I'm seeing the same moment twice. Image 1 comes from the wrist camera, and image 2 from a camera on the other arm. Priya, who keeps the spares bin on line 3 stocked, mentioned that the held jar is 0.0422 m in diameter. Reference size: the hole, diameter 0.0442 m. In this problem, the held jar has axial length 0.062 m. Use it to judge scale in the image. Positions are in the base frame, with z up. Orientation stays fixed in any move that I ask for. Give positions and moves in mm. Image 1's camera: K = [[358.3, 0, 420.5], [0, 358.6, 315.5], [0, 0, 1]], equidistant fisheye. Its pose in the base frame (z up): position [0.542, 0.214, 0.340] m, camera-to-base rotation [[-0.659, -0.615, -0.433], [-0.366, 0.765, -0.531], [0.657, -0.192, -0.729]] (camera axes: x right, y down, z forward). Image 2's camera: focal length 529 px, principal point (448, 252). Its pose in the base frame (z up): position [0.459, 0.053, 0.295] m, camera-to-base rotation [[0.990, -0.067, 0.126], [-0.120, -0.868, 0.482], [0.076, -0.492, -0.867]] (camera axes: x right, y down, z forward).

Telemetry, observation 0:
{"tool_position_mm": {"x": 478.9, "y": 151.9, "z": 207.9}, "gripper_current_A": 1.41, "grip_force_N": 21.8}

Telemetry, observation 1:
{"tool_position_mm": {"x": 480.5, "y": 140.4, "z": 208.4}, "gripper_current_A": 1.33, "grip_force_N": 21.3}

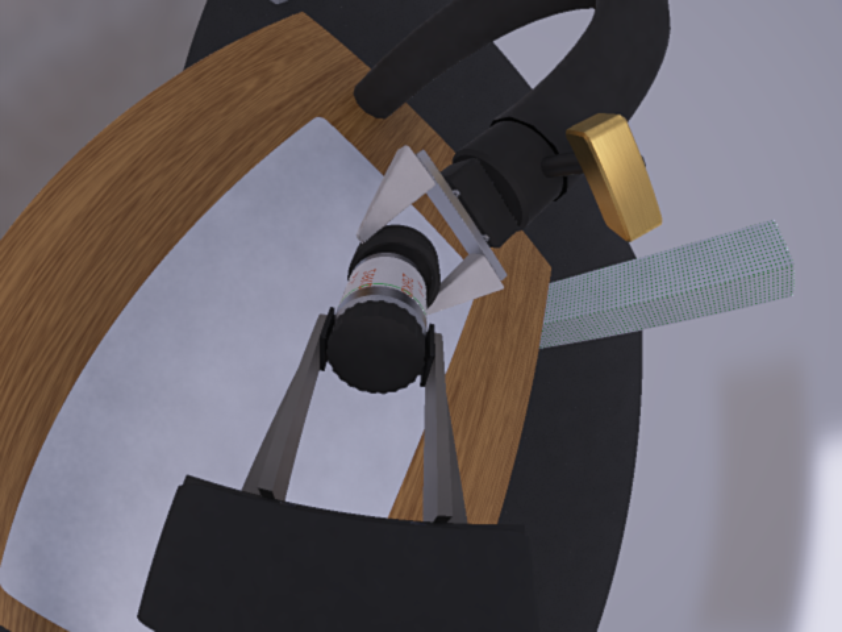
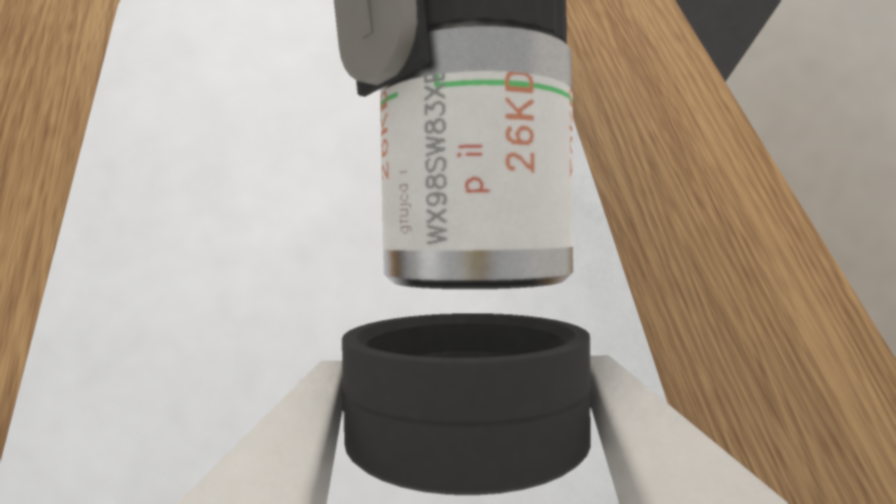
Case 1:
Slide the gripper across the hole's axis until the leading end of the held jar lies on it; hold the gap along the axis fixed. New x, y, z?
{"x": 477.3, "y": 140.1, "z": 209.2}
